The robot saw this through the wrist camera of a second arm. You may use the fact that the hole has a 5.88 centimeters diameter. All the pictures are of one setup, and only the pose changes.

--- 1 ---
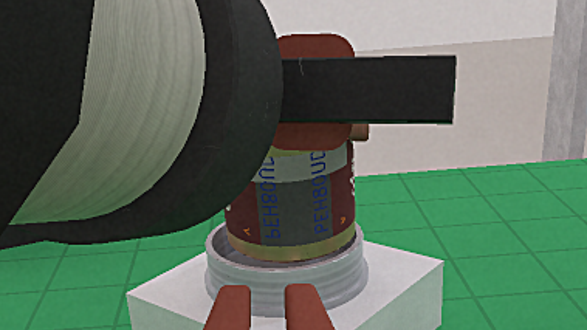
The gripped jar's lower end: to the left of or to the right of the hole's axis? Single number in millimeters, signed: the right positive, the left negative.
3

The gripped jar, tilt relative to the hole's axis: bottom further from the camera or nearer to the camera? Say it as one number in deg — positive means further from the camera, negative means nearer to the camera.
3

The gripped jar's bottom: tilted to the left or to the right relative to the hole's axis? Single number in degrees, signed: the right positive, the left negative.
1

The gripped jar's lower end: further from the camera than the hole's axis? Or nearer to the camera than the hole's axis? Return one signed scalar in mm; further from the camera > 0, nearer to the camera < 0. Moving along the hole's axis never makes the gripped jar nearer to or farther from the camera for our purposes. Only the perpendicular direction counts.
-2

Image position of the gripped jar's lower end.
(291, 234)

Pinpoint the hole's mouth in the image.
(283, 235)

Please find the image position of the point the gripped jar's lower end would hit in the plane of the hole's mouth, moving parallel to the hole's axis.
(291, 237)

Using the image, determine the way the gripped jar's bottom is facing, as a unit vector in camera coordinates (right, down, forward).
[0.09, 0.87, 0.48]

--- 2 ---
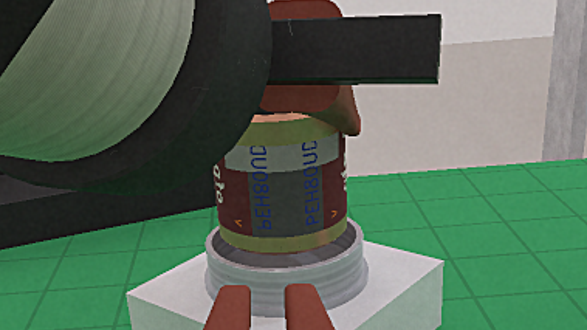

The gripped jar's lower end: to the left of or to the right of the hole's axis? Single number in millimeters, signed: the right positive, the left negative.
0

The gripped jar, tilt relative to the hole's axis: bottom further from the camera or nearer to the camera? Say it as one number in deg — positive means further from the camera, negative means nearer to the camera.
0

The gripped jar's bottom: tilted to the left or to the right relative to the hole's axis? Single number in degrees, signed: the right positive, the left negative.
0

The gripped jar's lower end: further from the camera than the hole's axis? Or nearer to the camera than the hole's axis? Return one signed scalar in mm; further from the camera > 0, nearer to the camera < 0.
0

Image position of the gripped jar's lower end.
(283, 230)

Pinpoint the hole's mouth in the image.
(283, 235)

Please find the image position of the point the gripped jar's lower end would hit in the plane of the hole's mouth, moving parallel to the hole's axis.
(283, 235)

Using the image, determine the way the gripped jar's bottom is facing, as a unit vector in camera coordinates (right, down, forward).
[0.07, 0.90, 0.43]

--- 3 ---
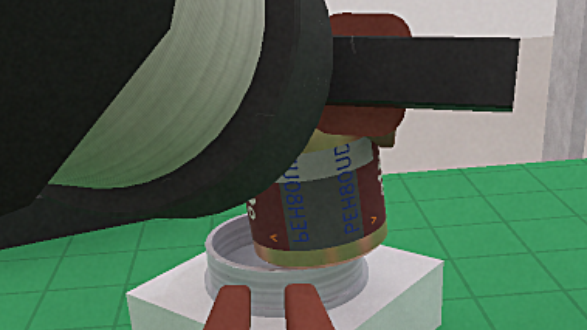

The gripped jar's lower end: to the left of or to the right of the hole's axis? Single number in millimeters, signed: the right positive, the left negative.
15

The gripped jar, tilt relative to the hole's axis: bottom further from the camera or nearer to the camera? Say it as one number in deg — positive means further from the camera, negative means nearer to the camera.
-2

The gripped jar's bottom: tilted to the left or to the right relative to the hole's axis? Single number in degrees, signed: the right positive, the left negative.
6

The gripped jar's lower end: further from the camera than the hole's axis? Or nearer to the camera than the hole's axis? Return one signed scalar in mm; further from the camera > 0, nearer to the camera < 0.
-15

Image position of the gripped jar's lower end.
(321, 242)

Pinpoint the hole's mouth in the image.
(283, 235)

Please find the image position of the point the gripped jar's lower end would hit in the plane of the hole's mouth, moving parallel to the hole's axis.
(321, 249)

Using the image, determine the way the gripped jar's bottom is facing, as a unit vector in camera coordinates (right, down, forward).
[0.16, 0.91, 0.39]

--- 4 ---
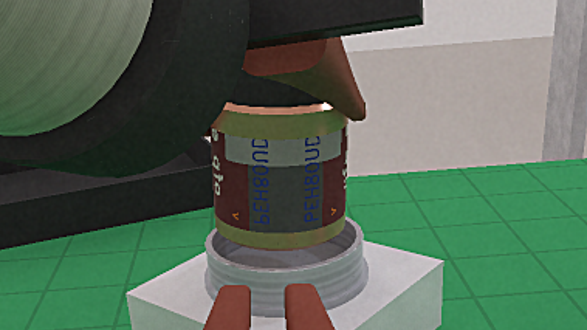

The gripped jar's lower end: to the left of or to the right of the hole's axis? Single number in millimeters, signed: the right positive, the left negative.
-1

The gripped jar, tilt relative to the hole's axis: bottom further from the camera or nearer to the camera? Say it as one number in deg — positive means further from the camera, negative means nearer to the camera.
0

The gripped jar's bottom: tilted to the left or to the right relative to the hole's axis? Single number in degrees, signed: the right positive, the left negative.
-3

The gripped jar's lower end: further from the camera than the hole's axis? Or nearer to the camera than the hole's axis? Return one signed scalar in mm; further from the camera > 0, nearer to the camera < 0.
-3

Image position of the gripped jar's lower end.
(279, 226)

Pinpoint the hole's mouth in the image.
(283, 235)

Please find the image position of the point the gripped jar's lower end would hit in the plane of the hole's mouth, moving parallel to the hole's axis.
(280, 239)

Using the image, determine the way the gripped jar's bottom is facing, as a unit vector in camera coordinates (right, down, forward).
[0.02, 0.90, 0.44]

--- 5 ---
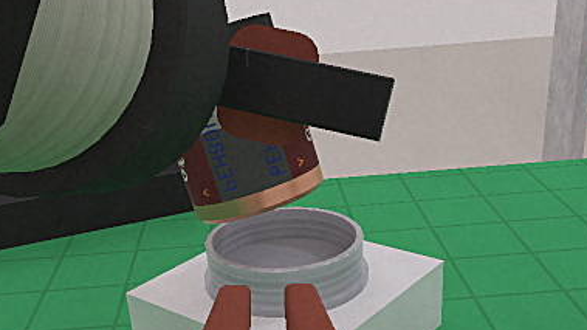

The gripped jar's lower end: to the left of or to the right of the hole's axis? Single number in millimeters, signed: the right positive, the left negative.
-8

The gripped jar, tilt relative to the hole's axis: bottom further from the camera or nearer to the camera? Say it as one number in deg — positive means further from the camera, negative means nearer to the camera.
-11

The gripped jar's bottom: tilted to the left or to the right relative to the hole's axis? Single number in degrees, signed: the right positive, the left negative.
14

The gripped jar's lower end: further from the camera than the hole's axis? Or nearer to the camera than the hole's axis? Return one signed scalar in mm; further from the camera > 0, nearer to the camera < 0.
-4

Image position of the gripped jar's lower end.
(261, 201)

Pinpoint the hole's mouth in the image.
(283, 235)

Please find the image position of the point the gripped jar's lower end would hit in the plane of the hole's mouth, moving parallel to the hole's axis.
(264, 241)

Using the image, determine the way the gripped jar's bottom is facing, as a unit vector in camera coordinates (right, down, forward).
[0.31, 0.92, 0.25]

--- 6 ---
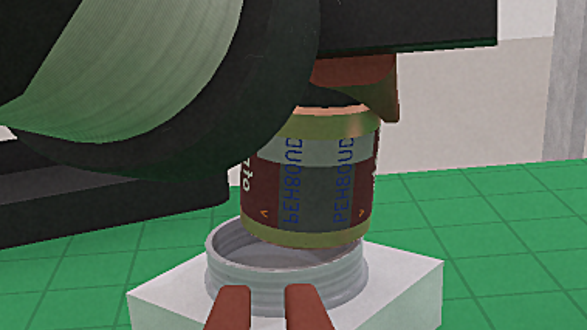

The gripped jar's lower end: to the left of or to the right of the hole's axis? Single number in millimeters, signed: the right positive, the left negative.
9

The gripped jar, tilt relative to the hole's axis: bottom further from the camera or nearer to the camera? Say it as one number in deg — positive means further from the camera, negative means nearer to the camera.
2

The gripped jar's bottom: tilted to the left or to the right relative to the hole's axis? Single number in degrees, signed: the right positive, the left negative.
-6

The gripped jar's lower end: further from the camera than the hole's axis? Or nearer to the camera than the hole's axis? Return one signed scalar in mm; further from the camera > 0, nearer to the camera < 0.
-3

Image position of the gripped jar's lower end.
(304, 223)

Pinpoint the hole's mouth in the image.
(283, 235)

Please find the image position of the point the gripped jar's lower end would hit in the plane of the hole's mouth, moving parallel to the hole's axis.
(305, 237)

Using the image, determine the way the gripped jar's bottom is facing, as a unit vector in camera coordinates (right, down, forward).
[-0.03, 0.88, 0.47]

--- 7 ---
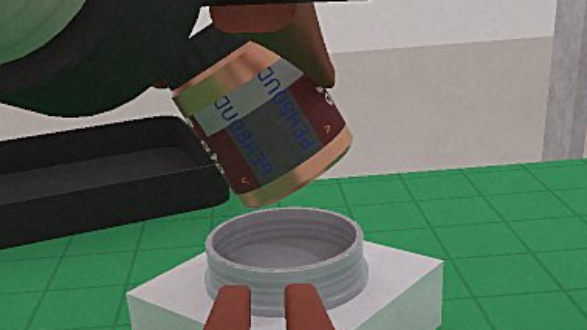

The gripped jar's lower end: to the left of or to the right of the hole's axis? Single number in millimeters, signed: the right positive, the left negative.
8

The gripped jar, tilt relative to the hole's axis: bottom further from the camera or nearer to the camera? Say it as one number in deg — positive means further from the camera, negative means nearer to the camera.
-6

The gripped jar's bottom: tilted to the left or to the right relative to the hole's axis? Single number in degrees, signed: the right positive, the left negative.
28

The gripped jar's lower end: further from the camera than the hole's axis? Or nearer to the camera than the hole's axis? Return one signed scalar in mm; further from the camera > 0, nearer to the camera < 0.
5

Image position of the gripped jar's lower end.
(299, 174)

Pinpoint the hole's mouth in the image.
(283, 235)

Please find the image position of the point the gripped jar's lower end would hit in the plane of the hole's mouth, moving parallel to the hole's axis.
(302, 230)

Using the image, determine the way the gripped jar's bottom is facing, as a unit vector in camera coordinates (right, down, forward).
[0.53, 0.80, 0.28]

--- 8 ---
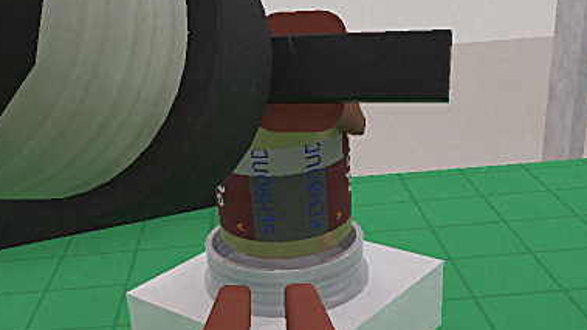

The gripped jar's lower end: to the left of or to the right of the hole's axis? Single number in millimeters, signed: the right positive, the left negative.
1

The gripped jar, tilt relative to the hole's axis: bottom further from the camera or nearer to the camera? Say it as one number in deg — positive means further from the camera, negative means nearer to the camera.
2

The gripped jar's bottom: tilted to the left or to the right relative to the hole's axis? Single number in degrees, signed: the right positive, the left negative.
1

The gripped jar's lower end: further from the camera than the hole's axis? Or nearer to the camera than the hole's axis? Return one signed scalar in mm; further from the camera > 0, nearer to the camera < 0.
-7

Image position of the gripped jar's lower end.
(286, 231)

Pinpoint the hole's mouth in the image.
(283, 235)

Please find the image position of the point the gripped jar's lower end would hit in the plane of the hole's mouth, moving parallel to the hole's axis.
(287, 243)

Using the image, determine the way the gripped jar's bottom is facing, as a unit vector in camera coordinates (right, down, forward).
[0.09, 0.88, 0.47]
